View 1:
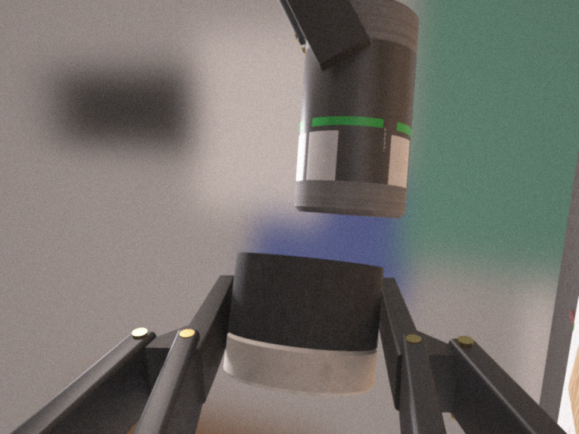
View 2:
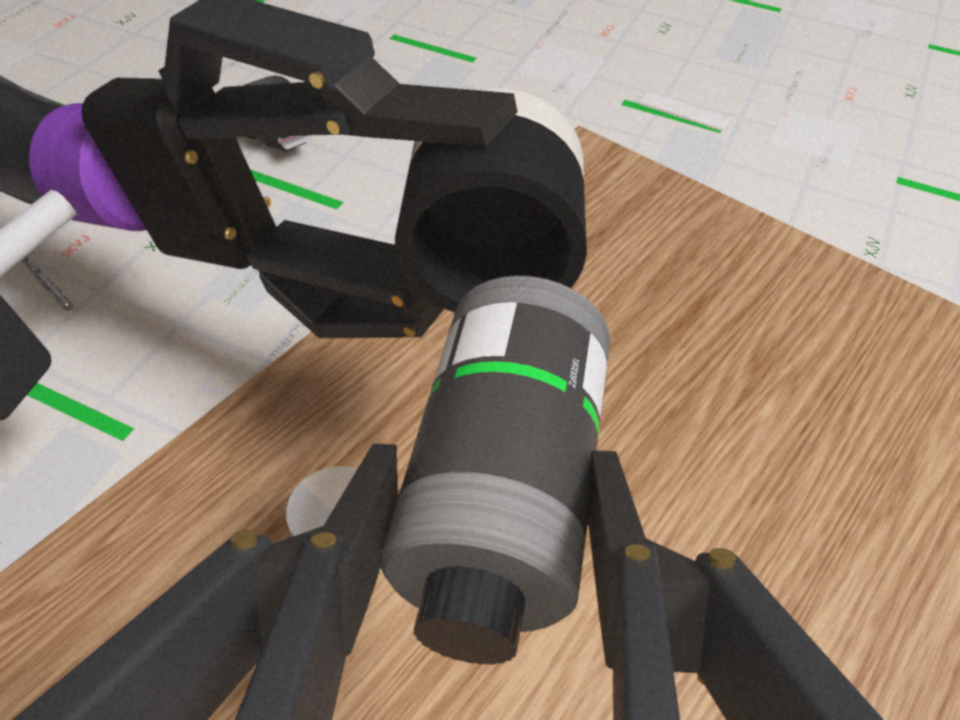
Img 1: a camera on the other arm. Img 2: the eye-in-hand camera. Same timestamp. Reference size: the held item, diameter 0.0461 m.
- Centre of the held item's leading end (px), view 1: (348, 214)
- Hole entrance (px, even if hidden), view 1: (309, 260)
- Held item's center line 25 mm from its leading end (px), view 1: (352, 155)
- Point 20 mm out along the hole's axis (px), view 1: (314, 211)
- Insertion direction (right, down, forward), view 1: [-0.11, 0.99, -0.12]
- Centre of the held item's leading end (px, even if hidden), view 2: (531, 330)
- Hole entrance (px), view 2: (490, 252)
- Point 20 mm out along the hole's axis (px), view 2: (486, 298)
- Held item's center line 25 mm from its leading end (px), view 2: (517, 396)
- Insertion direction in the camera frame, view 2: [0.06, -0.75, 0.66]
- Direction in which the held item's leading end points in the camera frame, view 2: [0.19, -0.74, 0.65]
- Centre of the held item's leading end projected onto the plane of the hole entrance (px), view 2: (532, 281)
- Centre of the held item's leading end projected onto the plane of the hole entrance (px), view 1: (343, 265)

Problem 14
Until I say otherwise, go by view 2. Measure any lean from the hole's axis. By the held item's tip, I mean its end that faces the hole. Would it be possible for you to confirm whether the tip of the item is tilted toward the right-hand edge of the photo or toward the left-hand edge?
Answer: It is tilted toward the right-hand edge.

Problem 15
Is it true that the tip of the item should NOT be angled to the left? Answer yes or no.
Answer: no

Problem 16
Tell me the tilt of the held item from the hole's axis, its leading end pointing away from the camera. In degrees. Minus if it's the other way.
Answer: -0.5

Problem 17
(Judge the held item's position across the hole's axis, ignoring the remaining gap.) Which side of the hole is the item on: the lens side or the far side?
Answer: the far side

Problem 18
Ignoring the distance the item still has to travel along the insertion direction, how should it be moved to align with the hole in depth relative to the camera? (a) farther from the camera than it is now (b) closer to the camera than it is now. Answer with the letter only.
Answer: b

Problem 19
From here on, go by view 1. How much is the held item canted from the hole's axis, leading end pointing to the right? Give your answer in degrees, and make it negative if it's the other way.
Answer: 1.3
